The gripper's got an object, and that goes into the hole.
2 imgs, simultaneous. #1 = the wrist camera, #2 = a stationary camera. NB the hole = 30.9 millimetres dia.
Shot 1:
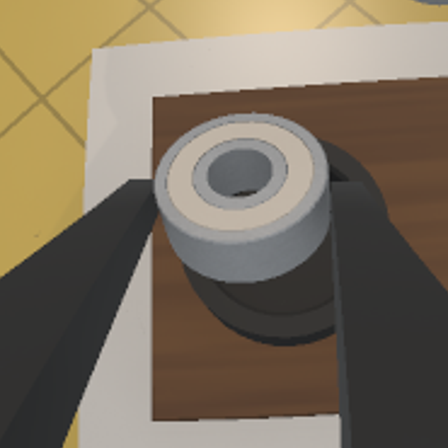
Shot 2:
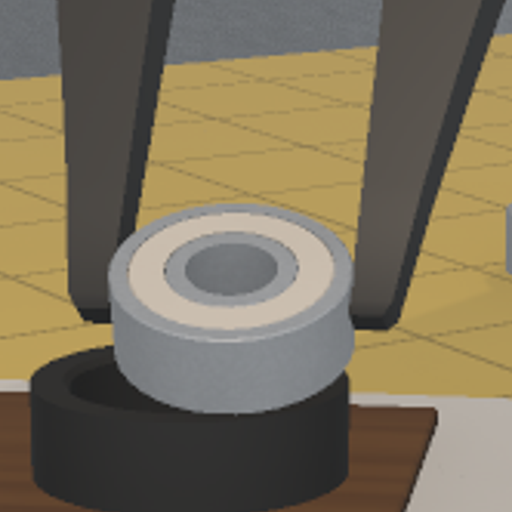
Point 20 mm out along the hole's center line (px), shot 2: (189, 227)
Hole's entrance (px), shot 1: (283, 231)
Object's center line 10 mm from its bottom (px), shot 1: (240, 177)
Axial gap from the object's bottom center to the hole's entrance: 5.7 mm
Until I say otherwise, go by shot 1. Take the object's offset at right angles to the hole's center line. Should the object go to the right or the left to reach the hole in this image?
The right
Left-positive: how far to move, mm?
-5.6 mm
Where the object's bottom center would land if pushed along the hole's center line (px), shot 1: (251, 223)
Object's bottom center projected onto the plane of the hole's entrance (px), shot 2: (235, 384)
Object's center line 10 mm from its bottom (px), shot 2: (231, 277)
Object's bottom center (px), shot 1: (248, 213)
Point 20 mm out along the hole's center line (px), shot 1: (276, 196)
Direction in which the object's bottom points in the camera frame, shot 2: [-0.06, 0.79, 0.60]
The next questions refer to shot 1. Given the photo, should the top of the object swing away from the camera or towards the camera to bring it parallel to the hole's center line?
Towards
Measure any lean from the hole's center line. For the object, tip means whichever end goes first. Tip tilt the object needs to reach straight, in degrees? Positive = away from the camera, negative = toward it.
+21°
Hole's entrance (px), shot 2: (190, 378)
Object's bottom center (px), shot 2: (235, 341)
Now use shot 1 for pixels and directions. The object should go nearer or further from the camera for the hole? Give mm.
Nearer, 3.2 mm.
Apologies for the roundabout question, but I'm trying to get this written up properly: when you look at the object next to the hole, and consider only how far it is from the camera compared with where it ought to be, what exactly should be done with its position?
Move it closer to the camera
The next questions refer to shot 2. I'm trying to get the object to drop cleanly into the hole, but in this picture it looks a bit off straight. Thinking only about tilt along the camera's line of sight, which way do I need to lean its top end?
Away from the camera
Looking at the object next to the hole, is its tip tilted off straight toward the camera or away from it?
Its tip is tilted off away from the camera.
